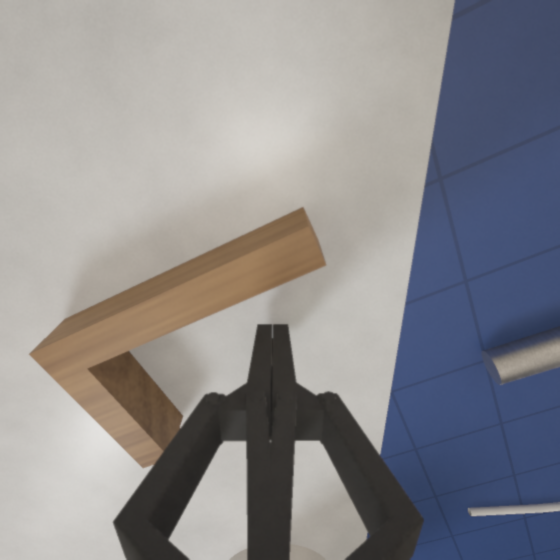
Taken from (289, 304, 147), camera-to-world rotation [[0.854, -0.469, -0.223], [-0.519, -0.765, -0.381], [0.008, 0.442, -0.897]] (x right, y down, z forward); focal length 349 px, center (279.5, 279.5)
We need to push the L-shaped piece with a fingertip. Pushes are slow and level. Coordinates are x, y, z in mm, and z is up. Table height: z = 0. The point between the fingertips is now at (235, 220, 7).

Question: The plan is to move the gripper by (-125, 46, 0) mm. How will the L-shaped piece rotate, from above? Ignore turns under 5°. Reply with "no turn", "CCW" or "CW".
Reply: CW
